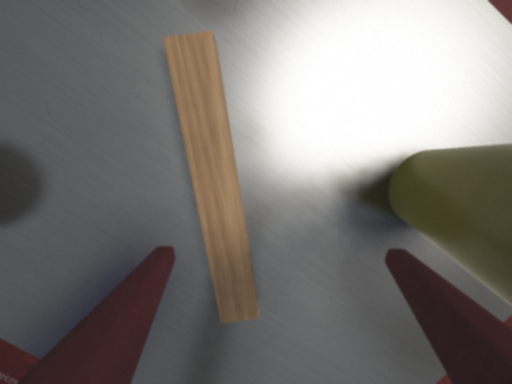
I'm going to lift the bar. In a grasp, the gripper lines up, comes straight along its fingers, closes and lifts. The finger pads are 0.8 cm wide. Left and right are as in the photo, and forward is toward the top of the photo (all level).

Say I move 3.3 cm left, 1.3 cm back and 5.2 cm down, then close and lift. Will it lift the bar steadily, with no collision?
Yes.

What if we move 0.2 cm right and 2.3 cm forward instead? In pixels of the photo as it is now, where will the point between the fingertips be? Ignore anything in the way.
[289, 194]

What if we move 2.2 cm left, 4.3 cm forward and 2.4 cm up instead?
[200, 132]
